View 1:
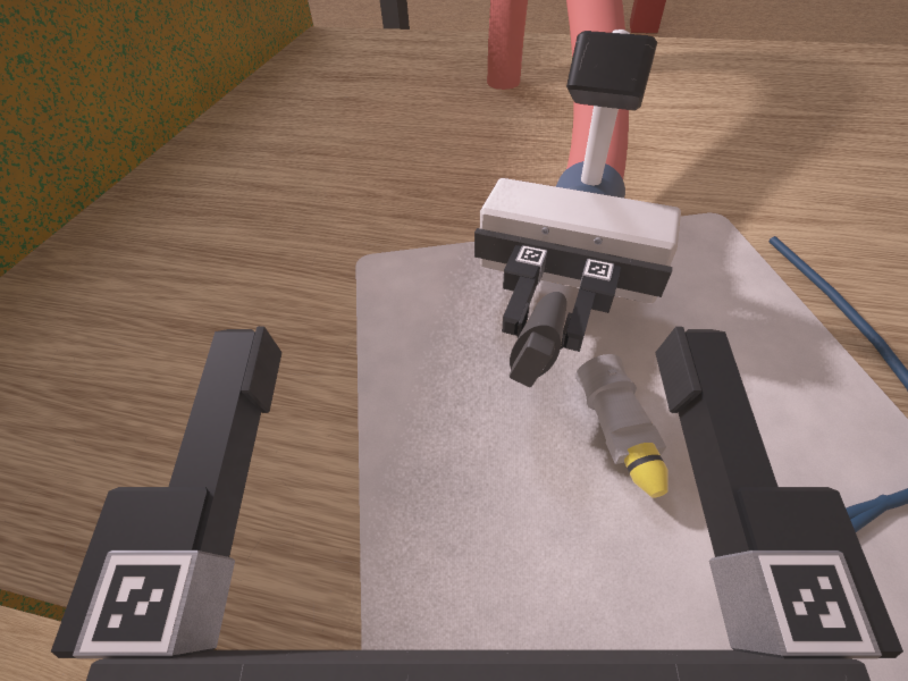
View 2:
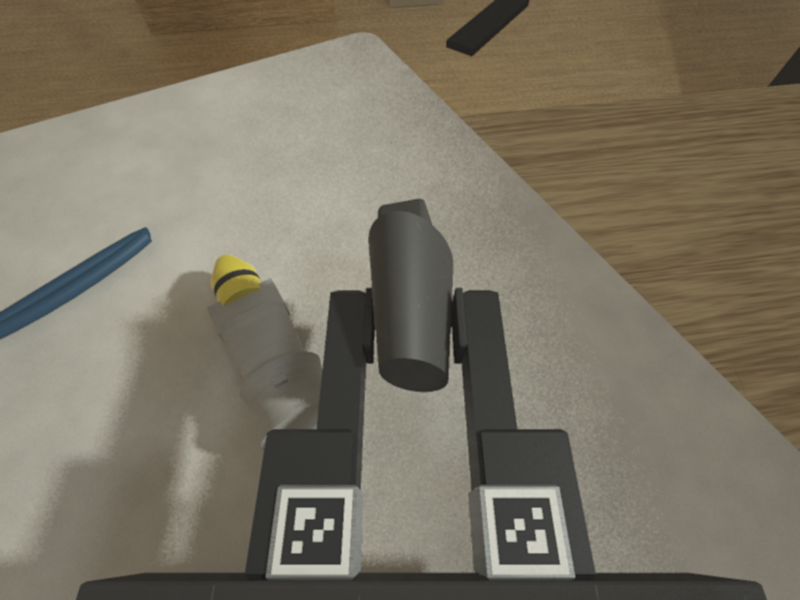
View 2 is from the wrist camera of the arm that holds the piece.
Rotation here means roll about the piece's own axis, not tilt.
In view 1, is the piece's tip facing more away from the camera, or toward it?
toward
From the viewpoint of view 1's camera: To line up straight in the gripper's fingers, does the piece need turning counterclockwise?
yes
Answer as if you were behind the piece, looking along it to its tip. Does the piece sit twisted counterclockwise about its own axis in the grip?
yes
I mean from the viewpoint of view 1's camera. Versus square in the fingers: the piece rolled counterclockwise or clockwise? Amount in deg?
15° clockwise
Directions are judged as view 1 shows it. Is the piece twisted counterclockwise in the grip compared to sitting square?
no
